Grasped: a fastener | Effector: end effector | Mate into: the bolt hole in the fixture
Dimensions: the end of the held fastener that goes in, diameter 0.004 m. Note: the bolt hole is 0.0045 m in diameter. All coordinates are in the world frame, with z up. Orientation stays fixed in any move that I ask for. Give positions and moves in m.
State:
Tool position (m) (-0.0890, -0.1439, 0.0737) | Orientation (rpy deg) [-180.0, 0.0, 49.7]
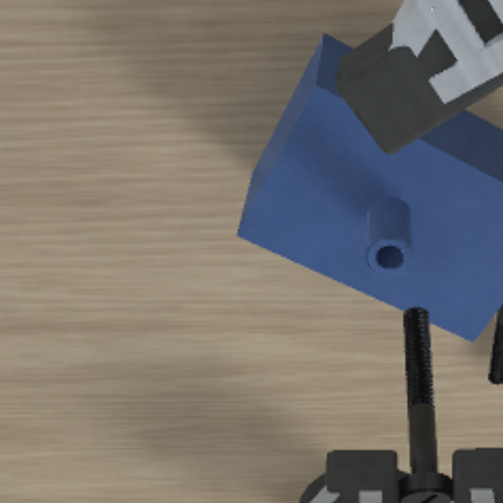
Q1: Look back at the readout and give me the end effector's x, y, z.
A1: (-0.0890, -0.1439, 0.0737)

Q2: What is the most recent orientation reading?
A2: [-180.0, 0.0, 49.7]

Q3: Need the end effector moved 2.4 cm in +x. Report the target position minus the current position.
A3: (0.0240, 0.0000, 0.0000)
